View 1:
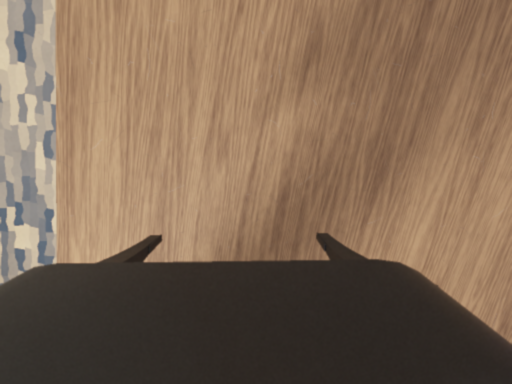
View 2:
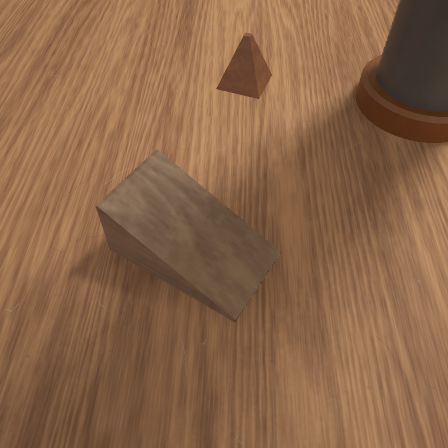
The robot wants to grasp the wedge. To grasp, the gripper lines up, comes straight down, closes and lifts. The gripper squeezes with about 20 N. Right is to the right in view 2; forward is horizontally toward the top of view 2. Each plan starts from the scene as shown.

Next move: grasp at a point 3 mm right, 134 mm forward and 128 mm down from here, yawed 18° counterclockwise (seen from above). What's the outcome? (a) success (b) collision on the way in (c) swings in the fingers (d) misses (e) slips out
d

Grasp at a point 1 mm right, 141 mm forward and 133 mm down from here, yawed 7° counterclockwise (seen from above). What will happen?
It slips out of the fingers as they lift.

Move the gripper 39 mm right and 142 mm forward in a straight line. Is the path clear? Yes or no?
Yes

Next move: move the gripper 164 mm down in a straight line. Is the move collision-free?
No.

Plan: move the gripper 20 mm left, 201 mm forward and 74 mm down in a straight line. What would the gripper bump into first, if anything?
Nothing
